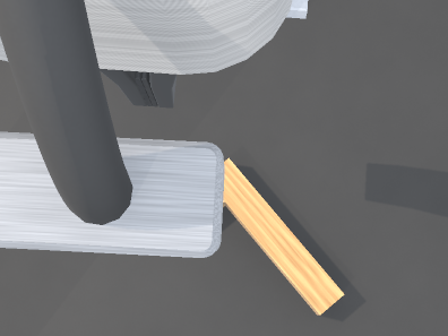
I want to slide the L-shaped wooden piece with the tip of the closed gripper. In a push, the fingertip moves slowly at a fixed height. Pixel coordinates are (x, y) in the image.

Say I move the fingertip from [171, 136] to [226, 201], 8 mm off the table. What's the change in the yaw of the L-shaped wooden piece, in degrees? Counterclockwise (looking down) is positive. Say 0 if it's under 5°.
0
